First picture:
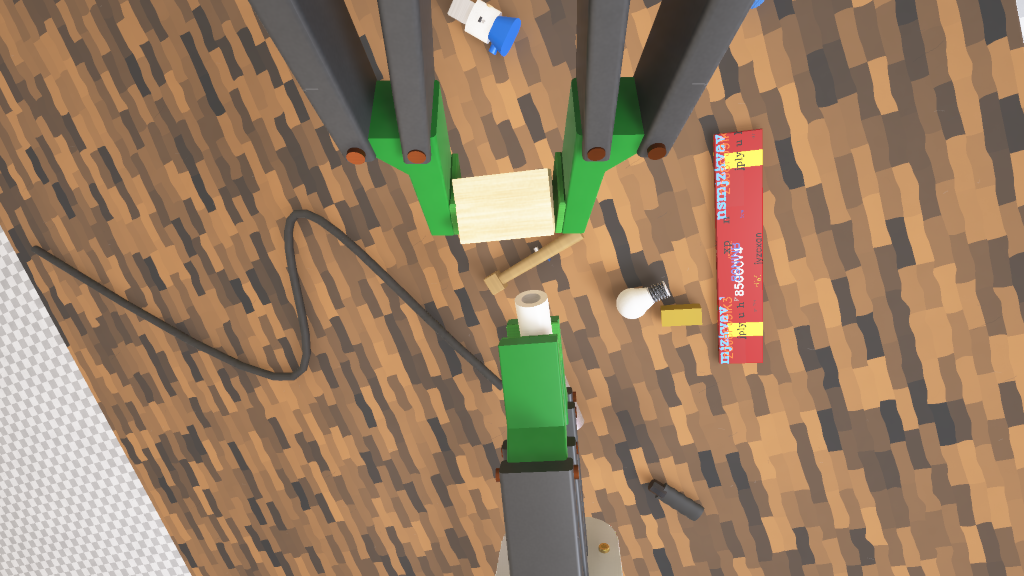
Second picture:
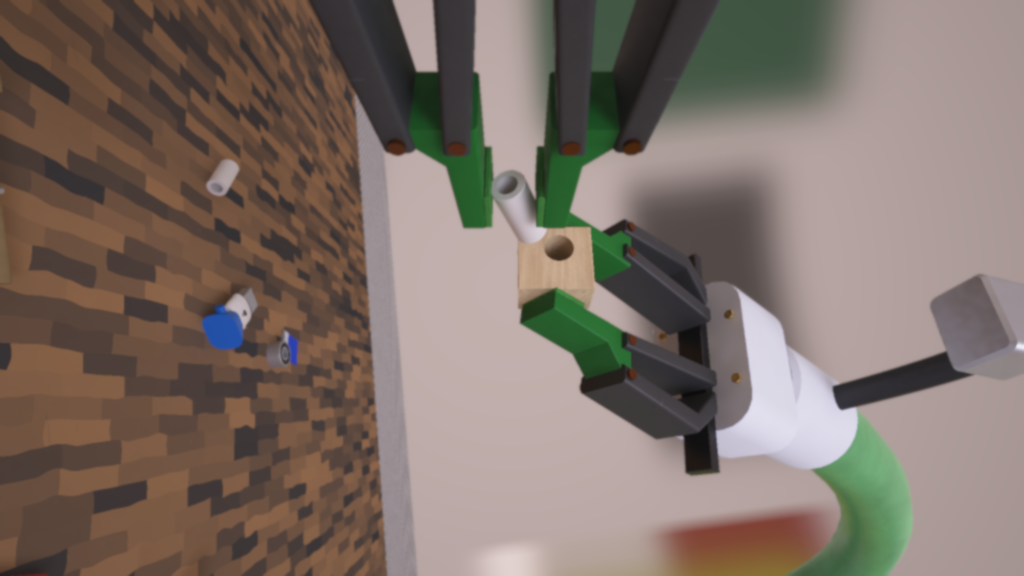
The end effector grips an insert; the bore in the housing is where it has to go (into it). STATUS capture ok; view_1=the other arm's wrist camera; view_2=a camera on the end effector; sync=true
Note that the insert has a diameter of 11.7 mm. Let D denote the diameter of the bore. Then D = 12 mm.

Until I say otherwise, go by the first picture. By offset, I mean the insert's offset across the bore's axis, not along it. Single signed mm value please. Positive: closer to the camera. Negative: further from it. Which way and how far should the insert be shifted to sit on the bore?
11.0
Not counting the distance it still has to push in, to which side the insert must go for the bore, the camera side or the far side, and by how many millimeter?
To the camera side, 11.0 mm.
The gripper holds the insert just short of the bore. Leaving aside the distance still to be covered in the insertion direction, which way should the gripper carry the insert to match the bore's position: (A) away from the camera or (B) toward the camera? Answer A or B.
B
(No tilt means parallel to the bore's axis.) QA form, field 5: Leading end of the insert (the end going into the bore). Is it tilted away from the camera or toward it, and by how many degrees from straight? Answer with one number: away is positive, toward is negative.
-18°
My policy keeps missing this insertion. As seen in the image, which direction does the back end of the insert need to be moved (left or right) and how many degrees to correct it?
Left, 3 degrees
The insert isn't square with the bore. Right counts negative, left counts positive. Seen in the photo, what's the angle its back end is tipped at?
-3°
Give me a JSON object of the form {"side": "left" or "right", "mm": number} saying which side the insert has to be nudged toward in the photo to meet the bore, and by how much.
{"side": "left", "mm": 8.3}
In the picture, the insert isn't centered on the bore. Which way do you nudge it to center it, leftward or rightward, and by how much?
Leftward, 8.3 mm
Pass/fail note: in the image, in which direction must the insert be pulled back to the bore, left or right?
Left
